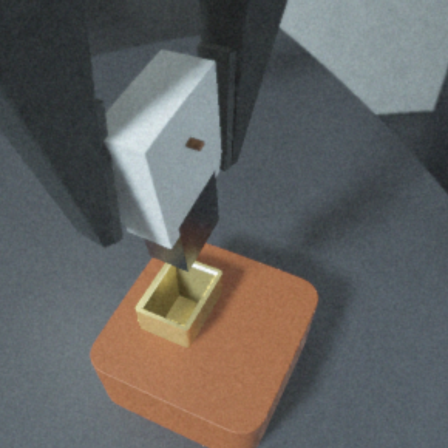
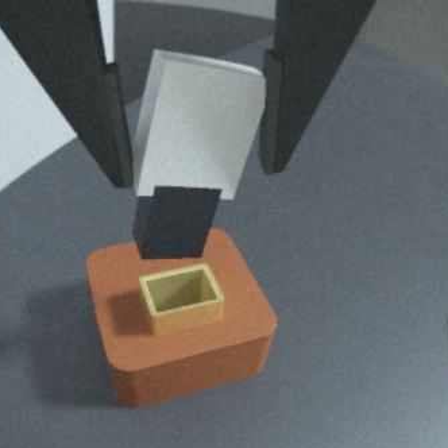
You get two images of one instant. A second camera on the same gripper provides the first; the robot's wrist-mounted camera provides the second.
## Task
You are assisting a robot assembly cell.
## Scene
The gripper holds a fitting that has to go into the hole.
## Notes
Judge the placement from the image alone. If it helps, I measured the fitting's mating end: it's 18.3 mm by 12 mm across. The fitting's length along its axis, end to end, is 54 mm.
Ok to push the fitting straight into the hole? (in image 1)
No. Swing the fitting's top 4 deg right and 12 deg to the far side, pivoting on its lower end. Move the fitting 3.2 mm left and 3.6 mm to the near side. Then push it straight in.
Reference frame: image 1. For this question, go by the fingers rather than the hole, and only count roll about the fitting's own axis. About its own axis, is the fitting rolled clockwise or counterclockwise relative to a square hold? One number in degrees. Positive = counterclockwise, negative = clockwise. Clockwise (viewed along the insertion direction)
14
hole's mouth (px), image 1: (179, 289)
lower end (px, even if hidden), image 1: (185, 239)
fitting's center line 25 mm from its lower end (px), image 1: (173, 186)
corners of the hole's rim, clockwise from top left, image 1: (174, 258), (215, 273), (184, 324), (142, 307)
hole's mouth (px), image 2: (181, 288)
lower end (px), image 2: (166, 246)
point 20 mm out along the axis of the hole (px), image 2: (182, 241)
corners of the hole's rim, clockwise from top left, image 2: (145, 279), (203, 267), (218, 297), (156, 311)
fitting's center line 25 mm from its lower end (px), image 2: (184, 170)
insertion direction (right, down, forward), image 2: [-0.12, 0.60, 0.79]
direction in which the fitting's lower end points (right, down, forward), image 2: [-0.29, 0.68, 0.68]
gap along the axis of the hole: 18.6 mm
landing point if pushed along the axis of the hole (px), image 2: (166, 289)
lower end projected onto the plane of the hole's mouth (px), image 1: (188, 279)
